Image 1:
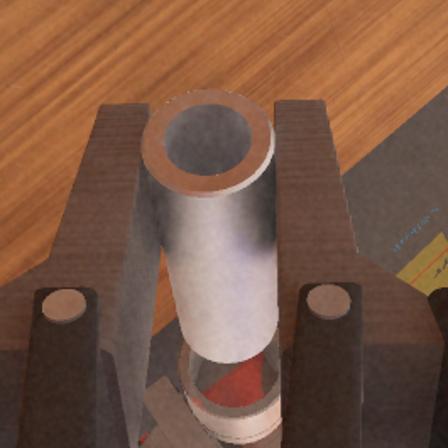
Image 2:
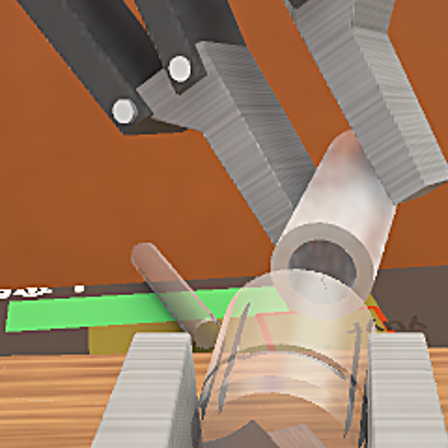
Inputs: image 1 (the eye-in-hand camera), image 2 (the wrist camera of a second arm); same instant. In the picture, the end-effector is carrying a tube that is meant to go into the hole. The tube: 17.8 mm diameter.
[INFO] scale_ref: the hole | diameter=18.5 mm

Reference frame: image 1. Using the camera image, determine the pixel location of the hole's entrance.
(234, 361)
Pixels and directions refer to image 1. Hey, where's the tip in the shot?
(228, 316)
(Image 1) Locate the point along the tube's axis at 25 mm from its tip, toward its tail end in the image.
(220, 249)
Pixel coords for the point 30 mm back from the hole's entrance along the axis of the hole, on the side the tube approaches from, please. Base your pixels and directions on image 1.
(227, 315)
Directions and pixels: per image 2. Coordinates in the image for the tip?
(321, 272)
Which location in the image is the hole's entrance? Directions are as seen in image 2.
(300, 335)
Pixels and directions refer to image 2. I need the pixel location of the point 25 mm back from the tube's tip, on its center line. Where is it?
(344, 218)
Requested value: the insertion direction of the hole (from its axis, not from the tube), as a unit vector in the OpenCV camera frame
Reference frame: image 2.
[-0.08, 0.63, -0.77]
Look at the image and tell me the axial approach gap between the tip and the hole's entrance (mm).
21.9
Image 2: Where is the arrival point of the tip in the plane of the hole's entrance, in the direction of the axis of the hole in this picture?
(308, 346)
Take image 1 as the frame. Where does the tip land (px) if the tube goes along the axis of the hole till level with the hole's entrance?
(233, 349)
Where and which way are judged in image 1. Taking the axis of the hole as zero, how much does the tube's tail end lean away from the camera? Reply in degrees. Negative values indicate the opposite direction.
7.6
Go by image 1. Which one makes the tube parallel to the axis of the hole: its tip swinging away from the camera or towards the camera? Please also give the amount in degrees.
7.6 degrees away
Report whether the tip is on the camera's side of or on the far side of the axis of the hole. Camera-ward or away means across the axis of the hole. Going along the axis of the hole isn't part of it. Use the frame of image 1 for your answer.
Far side
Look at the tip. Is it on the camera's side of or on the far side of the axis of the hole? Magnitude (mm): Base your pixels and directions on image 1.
2.3 mm to the far side
